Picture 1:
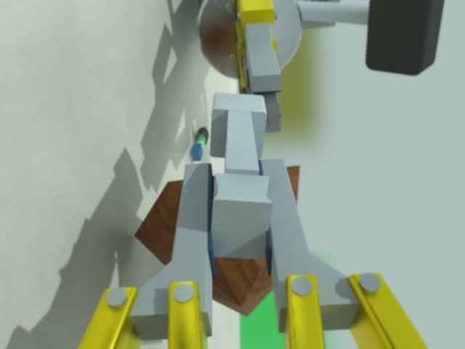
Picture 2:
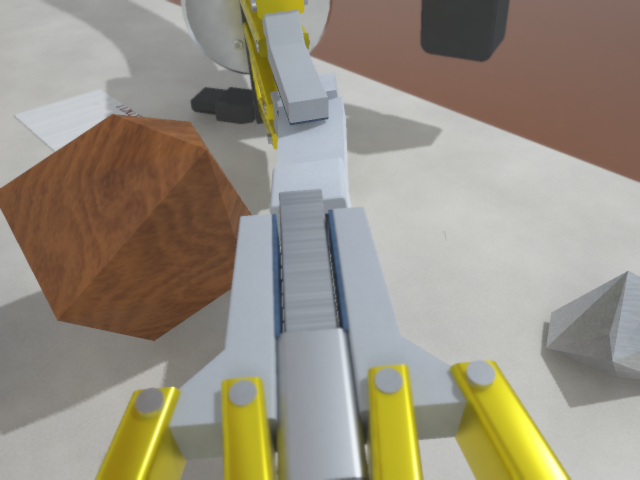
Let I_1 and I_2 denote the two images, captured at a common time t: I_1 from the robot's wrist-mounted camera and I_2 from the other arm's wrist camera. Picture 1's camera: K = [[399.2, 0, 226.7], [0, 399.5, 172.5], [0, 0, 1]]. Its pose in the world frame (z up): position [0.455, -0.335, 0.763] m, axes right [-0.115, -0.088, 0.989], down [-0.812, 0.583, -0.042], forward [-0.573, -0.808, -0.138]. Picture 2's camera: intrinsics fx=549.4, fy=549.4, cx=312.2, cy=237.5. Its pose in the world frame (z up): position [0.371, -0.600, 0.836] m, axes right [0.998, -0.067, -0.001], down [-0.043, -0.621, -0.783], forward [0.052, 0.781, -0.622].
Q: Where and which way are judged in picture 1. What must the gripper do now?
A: Tilt the held attachment's rear end 3.7 deg further from the camera, pivoting on its leading end. Roll it 7.6 deg anticlockwise, as seen from its rear end. Move the held attachment 0.0127 m to the right and 0.0041 m further from the camera. Then slide it straight on.

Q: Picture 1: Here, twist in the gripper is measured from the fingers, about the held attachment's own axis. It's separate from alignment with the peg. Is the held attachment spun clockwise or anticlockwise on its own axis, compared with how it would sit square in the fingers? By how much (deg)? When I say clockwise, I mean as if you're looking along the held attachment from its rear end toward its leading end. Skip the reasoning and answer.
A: clockwise, 7.6 deg
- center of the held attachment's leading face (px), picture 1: (236, 116)
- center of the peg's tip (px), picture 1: (267, 115)
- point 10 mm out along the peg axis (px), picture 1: (269, 126)
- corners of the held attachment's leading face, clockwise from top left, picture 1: (213, 91), (264, 95), (258, 140), (211, 137)
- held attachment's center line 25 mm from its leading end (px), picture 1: (237, 145)
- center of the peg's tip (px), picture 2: (301, 206)
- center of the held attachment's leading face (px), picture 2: (313, 230)
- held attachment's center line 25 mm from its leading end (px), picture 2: (313, 174)
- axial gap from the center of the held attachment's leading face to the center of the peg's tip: 0.0048 m
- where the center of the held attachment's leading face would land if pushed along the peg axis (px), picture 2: (314, 242)
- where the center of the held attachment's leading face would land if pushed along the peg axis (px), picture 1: (236, 111)

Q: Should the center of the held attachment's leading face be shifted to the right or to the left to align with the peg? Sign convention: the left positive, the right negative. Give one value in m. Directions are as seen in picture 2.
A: 0.0025
